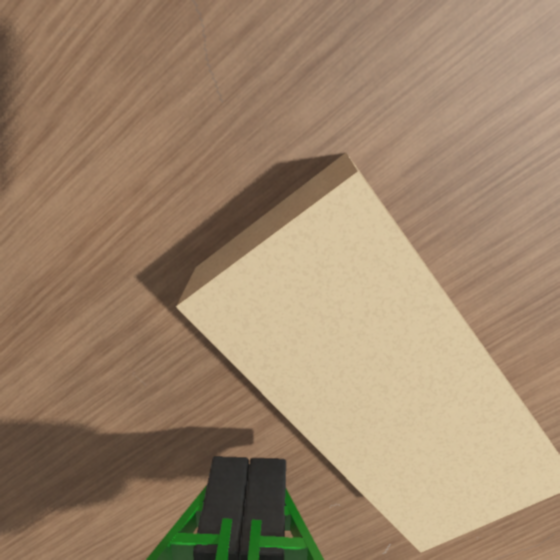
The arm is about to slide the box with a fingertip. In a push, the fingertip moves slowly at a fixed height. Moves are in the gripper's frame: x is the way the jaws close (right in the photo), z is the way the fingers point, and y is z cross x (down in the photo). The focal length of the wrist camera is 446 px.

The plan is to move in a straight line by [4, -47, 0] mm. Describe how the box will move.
It slides, and turns clockwise by about 20° (seen from above).

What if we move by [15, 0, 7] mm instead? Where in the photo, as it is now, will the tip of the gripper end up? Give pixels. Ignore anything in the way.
[300, 448]

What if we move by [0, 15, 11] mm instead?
[253, 469]
